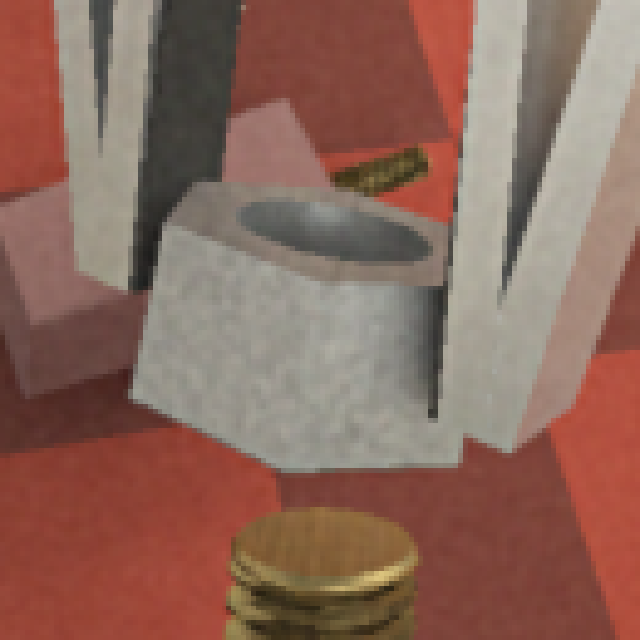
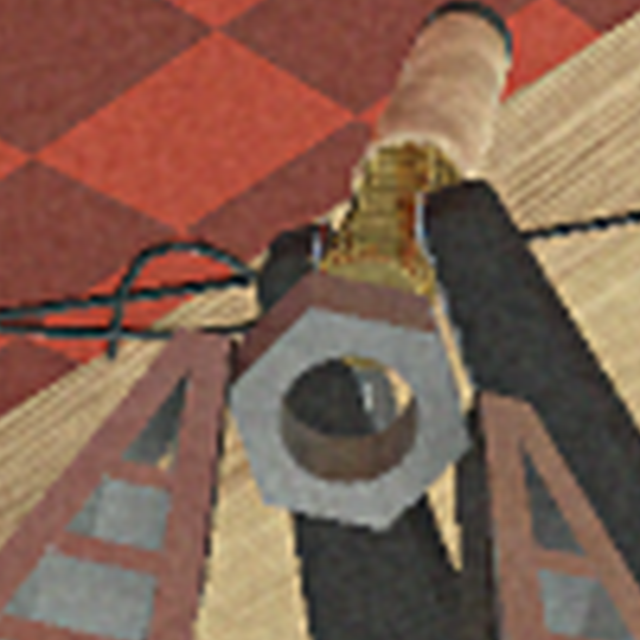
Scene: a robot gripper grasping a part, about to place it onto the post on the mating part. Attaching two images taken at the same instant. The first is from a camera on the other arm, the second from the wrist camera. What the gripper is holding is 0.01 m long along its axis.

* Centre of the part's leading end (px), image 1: (302, 400)
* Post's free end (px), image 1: (325, 540)
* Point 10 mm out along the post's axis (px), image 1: (335, 368)
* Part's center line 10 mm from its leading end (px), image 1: (333, 233)
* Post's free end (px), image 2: (367, 313)
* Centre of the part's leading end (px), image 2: (346, 377)
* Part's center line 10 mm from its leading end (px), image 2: (348, 420)
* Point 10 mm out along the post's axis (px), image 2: (354, 348)
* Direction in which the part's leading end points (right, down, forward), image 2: [-0.04, -0.21, 0.98]
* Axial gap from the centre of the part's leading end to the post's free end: 8.8 mm
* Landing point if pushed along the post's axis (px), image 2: (358, 345)
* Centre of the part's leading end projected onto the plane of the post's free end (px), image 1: (292, 557)
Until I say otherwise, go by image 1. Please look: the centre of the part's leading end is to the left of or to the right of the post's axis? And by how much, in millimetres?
1.9 mm left
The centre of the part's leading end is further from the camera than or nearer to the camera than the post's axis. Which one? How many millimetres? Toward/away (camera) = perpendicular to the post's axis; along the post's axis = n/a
2.8 mm nearer
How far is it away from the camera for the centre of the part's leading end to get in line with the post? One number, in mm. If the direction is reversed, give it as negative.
2.8
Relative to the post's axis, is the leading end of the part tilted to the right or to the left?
Left
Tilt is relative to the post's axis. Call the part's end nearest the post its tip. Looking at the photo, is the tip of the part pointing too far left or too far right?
It's pointing too far left.
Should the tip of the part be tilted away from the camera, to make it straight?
No
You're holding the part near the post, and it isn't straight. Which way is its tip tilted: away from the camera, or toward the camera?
away
